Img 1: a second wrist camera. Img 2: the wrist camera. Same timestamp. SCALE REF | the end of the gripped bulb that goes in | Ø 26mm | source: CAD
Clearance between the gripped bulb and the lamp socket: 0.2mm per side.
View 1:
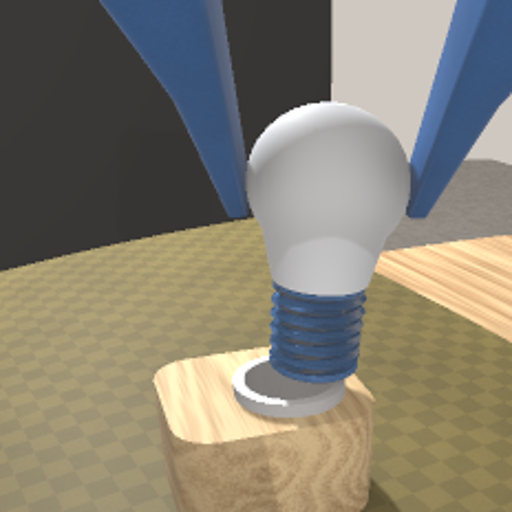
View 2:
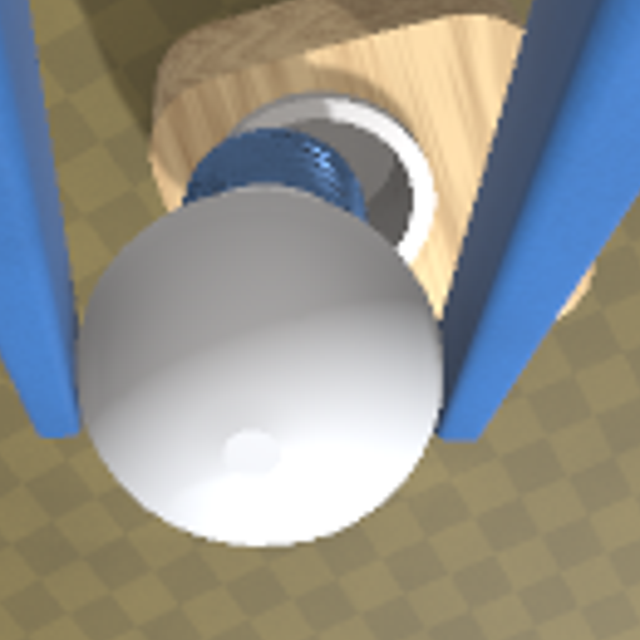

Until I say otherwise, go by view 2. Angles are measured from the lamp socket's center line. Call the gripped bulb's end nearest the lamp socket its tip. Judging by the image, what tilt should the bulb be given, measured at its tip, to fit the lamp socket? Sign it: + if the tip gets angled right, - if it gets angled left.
-3.7°

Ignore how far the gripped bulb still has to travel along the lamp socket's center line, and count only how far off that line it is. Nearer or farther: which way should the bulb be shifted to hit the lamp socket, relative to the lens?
Farther
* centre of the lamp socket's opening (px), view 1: (289, 377)
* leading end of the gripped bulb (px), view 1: (313, 363)
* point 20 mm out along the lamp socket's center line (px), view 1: (288, 313)
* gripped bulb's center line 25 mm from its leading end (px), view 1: (320, 281)
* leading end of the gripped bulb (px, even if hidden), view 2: (274, 207)
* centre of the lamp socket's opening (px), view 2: (321, 202)
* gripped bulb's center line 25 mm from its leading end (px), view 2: (268, 274)
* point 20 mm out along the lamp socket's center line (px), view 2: (330, 253)
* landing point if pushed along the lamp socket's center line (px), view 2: (273, 195)
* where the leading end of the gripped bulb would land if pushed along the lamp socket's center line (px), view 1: (313, 379)

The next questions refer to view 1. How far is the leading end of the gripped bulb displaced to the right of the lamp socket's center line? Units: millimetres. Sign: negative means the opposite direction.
7

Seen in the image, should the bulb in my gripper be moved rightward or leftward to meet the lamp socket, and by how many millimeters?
Leftward, 7 mm
